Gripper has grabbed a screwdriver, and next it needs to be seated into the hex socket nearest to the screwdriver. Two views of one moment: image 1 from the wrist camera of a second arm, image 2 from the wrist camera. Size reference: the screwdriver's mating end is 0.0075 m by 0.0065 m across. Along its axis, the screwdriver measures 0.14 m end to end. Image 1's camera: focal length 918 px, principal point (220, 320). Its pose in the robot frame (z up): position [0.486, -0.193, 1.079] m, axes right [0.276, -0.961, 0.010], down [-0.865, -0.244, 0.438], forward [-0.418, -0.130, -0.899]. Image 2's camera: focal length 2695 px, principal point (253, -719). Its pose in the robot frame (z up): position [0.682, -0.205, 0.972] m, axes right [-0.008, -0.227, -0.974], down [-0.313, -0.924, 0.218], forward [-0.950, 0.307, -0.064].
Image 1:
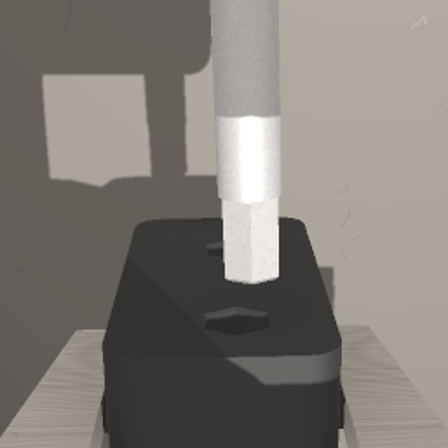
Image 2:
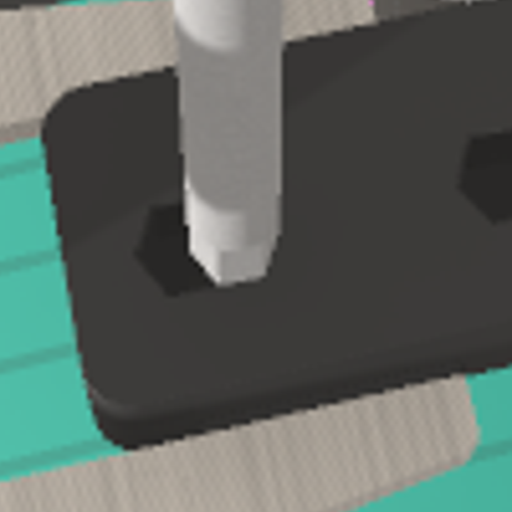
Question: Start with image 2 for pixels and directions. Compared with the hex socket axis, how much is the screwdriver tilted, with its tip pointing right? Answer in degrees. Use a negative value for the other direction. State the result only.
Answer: -1
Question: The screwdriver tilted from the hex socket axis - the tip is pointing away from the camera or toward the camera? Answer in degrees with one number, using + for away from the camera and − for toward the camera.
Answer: -1
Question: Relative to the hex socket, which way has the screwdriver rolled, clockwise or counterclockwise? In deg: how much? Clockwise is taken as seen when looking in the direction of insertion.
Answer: Clockwise, 1°
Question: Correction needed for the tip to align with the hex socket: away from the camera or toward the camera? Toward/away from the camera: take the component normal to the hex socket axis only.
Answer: Away
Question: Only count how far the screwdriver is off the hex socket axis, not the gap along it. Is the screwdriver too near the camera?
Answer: Yes
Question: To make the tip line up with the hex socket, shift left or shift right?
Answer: Left
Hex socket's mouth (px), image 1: (236, 320)
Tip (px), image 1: (252, 275)
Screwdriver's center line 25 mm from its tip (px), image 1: (246, 62)
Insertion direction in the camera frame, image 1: [0.02, 0.93, 0.38]
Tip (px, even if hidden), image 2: (234, 243)
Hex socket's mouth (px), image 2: (186, 244)
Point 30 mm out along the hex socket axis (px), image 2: (174, 127)
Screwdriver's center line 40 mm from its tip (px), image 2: (229, 64)
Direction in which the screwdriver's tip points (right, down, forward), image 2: [0.00, 0.60, 0.80]
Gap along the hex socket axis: 4.3 mm
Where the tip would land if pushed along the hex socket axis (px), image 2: (235, 258)
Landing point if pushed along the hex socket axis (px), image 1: (252, 308)
